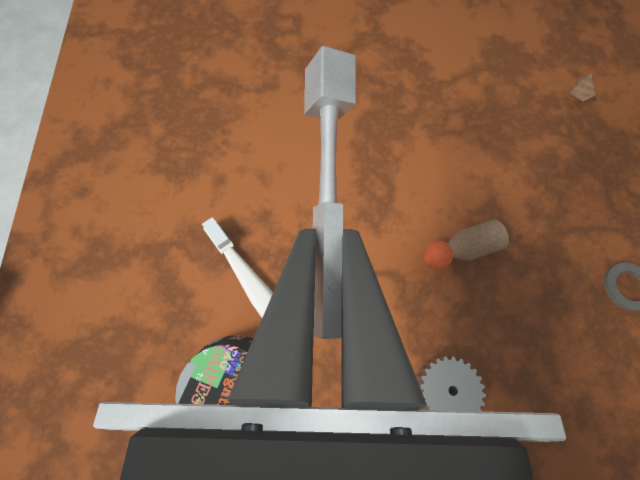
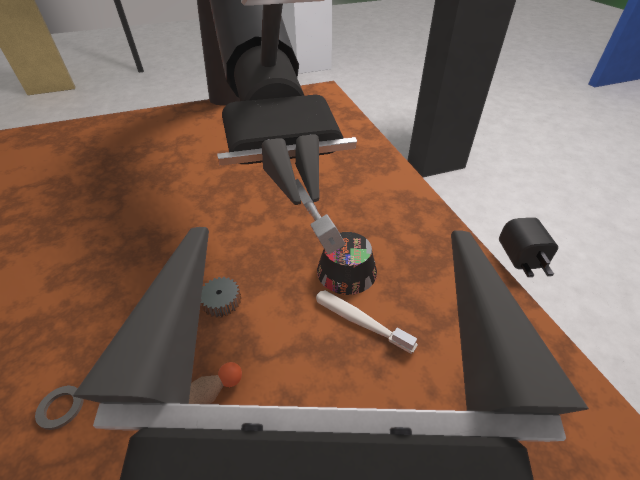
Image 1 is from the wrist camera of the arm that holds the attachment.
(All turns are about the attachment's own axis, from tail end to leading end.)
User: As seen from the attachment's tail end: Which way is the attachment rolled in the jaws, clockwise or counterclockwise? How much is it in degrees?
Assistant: clockwise, 25 degrees
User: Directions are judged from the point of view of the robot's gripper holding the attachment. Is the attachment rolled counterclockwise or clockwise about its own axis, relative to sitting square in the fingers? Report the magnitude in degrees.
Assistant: clockwise, 25 degrees
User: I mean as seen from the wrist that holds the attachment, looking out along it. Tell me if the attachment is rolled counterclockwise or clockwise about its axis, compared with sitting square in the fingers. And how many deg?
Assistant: clockwise, 25 degrees
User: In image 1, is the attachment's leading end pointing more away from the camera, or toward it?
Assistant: away
